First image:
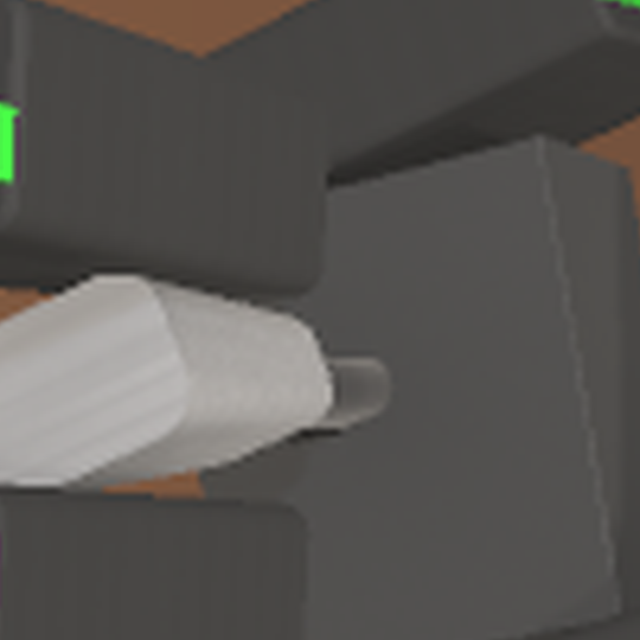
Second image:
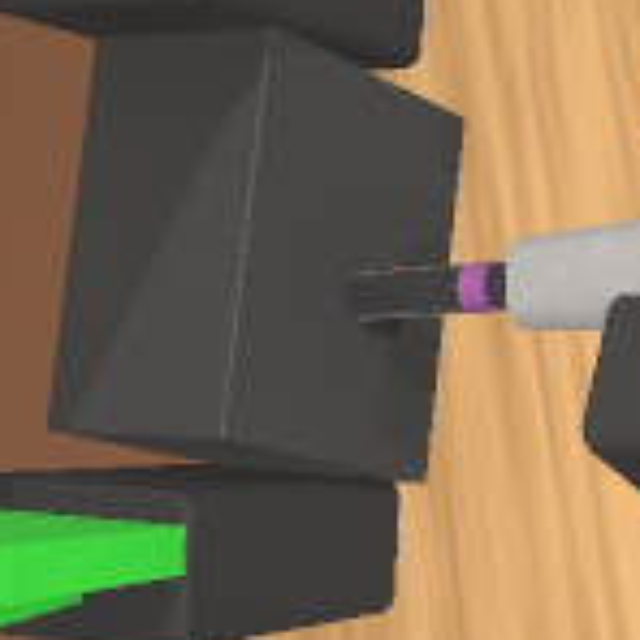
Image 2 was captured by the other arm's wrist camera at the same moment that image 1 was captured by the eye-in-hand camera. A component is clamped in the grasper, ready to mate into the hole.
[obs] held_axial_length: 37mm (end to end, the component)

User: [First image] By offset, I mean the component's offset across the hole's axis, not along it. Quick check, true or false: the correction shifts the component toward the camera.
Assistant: False

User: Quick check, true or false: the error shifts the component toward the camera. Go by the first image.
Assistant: True

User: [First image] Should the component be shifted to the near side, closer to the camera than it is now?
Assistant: No

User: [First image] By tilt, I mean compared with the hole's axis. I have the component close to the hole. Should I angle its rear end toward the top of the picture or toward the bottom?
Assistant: Top

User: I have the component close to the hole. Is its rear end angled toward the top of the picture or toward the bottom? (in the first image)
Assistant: Bottom

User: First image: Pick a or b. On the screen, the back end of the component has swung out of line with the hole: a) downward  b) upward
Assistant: a

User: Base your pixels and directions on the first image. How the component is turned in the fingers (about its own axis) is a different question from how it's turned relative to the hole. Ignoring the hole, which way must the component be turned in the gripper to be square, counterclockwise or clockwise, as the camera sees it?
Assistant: It must be turned clockwise in the gripper.

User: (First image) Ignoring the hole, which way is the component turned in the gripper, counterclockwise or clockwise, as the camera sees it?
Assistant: It's turned counterclockwise in the gripper.

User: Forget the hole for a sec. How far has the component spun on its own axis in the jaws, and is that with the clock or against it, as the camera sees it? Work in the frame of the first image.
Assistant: 24 degrees against the clock

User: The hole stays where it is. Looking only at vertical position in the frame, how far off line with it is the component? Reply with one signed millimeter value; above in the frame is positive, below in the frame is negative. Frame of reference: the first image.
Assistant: +0.9 mm

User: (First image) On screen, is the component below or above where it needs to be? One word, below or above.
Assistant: above

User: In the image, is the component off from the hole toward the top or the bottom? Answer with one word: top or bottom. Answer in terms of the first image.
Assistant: top

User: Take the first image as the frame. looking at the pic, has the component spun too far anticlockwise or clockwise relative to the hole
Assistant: anticlockwise

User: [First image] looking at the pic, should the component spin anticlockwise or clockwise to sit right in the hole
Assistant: clockwise
